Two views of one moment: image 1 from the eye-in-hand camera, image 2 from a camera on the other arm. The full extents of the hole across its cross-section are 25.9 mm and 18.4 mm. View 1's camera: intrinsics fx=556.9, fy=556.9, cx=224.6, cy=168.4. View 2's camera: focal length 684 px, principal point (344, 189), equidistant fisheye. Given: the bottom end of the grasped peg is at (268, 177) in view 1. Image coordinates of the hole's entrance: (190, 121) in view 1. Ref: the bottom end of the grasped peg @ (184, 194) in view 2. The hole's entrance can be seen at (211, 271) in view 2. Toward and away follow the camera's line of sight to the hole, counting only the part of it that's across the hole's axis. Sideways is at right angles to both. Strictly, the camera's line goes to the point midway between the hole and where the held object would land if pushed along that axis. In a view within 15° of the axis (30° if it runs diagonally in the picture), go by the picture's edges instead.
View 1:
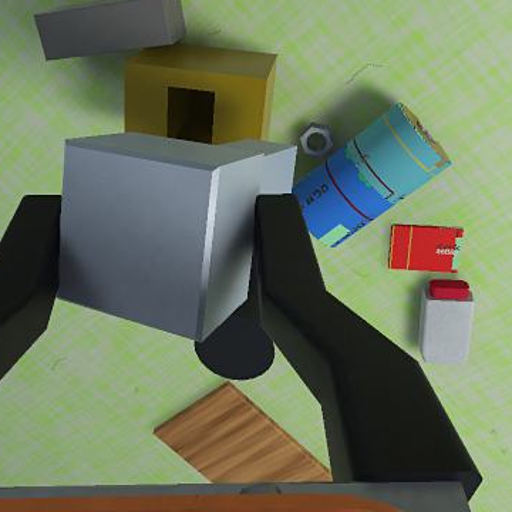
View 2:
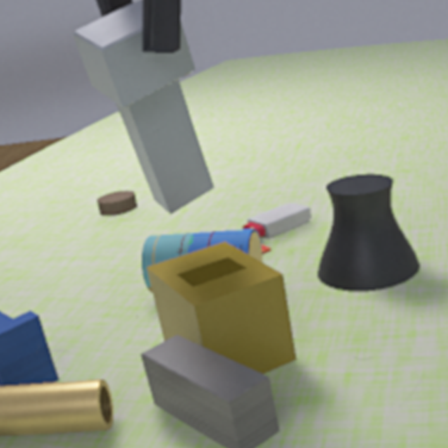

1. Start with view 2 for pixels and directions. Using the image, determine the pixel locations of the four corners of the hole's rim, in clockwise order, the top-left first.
(176, 274), (228, 256), (247, 268), (192, 287)
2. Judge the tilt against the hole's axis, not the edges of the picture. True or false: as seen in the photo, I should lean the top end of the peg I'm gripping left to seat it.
False
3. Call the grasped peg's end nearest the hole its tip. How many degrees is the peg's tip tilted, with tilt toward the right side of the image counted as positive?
9°
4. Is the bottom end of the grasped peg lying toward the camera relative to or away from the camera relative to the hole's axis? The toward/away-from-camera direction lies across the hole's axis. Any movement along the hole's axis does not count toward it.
away
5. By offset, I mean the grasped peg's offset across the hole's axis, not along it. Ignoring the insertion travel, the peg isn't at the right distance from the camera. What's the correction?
Bring it closer to the camera.
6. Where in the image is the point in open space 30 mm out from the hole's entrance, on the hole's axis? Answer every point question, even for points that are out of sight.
(199, 206)
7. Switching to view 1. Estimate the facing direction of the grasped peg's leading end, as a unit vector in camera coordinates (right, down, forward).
[0.38, -0.12, 0.92]
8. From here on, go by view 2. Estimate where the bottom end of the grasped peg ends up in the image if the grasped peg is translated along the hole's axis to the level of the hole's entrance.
(194, 246)
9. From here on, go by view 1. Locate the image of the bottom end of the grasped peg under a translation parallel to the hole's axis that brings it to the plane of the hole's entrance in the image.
(275, 149)
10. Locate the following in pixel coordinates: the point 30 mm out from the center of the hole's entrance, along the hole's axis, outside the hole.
(169, 149)
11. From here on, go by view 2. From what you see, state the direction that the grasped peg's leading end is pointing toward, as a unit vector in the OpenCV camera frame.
[0.16, 0.79, 0.60]
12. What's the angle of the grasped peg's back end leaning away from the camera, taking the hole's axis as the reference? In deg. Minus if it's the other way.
-18
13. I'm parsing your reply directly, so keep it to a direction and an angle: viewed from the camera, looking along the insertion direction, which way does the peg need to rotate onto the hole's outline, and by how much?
clockwise 2°
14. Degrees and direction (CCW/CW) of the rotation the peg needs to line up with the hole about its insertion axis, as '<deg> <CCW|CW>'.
2 CW
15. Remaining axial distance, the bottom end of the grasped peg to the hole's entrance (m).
0.027 m
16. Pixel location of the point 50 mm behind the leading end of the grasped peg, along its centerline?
(150, 103)
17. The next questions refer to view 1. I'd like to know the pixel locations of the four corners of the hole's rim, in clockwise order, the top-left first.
(168, 86), (215, 92), (211, 154), (166, 148)
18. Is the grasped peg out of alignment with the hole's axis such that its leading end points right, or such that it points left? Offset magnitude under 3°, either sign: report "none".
right
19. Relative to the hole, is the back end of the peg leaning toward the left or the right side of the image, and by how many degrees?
Toward the left side, 18 degrees
